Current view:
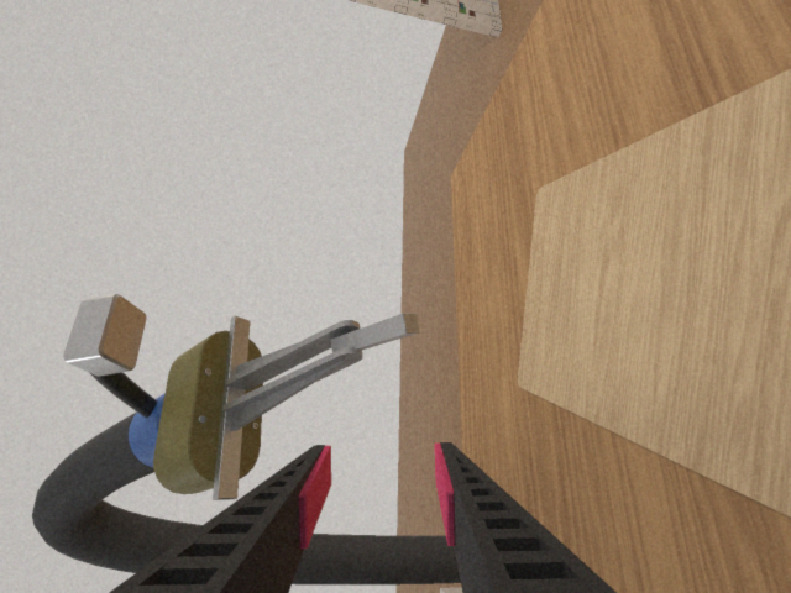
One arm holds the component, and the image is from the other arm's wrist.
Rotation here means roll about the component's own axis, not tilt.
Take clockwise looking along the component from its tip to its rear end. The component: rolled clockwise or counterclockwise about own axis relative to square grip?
Counterclockwise
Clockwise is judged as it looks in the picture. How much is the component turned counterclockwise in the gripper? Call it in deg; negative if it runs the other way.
14.7
